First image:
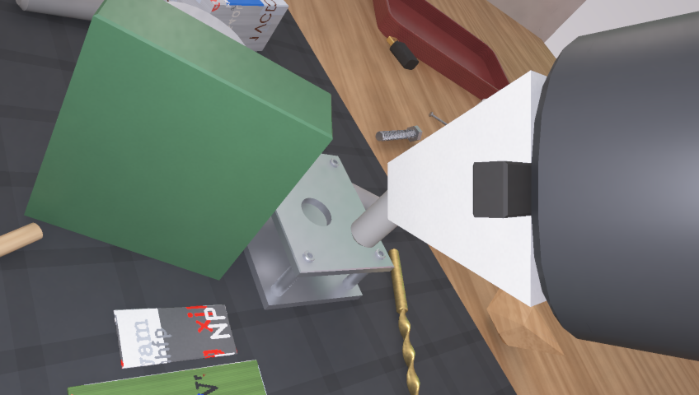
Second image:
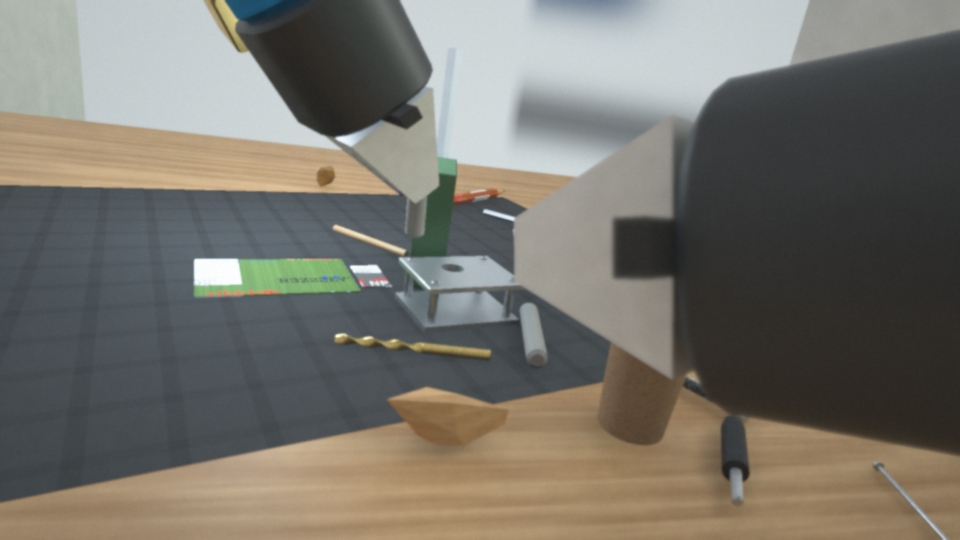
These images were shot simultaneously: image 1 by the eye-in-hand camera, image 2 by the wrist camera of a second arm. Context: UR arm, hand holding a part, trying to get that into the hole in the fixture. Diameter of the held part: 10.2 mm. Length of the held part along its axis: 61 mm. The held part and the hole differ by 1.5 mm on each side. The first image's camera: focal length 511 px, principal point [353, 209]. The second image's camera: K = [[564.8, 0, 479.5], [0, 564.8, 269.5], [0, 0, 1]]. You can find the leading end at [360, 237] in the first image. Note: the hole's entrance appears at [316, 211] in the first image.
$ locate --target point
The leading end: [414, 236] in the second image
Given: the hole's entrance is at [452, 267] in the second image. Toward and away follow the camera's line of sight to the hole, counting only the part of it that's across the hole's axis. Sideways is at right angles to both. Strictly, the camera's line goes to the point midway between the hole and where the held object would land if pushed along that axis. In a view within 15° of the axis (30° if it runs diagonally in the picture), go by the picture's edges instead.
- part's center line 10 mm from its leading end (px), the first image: [379, 220]
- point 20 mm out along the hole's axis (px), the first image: [347, 177]
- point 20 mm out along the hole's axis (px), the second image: [457, 233]
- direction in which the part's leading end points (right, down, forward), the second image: [-0.11, 0.93, 0.35]
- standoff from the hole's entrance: 17.2 mm
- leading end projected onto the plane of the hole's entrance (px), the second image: [410, 266]
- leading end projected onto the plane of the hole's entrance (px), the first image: [331, 265]
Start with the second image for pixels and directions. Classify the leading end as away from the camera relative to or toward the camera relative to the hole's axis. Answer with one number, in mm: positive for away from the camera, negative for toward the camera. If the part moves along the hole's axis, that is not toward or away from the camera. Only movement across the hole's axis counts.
-5.9
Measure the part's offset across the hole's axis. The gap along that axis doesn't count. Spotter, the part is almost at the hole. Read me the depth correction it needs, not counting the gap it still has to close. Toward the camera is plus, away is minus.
-5.9 mm
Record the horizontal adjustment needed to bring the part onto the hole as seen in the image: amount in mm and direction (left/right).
23.0 mm right
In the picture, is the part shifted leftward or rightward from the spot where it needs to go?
It's shifted leftward.
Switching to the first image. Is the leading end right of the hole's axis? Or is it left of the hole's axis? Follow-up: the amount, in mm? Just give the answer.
17.0 mm right
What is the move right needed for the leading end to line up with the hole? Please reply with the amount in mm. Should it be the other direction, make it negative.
-17.0
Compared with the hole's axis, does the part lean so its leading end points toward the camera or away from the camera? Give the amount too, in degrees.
1.2° away
